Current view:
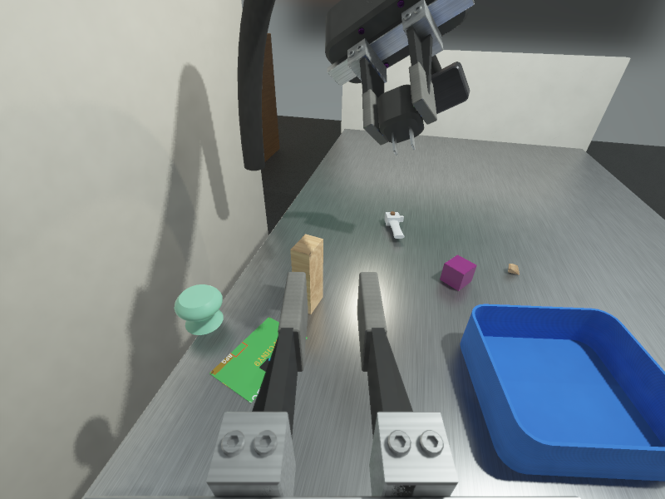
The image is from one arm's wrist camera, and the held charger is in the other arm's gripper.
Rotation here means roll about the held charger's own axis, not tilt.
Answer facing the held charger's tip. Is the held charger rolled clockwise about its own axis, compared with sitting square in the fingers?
yes
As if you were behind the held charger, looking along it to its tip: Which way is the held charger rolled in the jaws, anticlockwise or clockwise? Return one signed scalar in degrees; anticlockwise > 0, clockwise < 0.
+9
